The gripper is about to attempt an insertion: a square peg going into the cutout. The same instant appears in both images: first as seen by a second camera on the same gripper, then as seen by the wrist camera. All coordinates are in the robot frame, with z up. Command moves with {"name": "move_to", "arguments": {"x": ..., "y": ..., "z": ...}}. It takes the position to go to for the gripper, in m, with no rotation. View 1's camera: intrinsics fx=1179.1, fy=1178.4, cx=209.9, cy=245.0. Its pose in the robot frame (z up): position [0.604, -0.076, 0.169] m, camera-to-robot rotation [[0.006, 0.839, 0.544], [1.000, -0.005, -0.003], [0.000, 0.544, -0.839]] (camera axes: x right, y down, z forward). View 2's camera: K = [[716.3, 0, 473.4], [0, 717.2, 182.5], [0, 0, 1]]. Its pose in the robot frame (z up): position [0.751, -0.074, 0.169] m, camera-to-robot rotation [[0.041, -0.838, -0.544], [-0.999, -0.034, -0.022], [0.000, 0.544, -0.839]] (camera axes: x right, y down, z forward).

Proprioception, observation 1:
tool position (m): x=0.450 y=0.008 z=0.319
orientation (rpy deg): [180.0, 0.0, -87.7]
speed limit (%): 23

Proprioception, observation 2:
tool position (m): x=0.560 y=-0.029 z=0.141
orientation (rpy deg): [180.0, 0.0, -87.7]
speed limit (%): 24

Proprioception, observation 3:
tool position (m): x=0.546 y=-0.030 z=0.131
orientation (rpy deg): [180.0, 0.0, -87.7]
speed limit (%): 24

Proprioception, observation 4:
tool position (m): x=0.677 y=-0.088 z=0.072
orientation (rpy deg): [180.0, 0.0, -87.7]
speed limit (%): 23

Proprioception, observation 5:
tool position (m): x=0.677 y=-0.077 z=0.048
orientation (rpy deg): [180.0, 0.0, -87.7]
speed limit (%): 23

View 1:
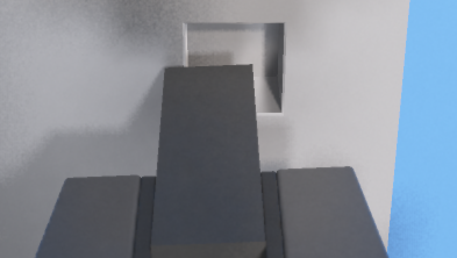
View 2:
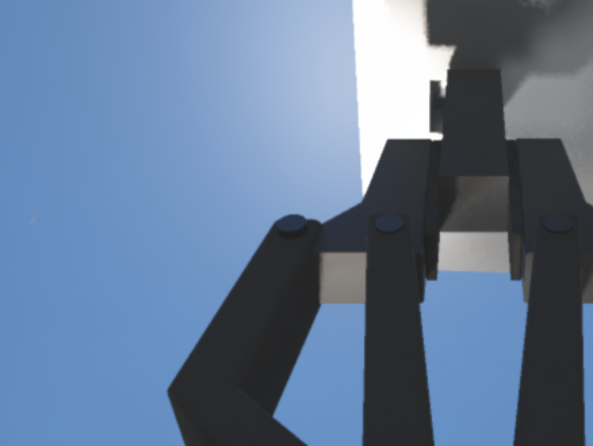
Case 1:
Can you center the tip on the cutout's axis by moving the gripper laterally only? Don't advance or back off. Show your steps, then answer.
Now at x=0.677 y=-0.077 z=0.048
Move by x=-0.005 y=0.003 z=0.000
x: 0.677 - 0.005 = 0.672
y: -0.077 + 0.003 = -0.074
z: 0.048 + 0.000 = 0.048
So: {"name": "move_to", "arguments": {"x": 0.672, "y": -0.074, "z": 0.048}}
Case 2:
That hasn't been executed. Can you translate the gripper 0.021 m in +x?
{"name": "move_to", "arguments": {"x": 0.698, "y": -0.077, "z": 0.048}}
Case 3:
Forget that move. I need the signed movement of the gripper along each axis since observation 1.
x=0.227 y=-0.085 z=-0.271
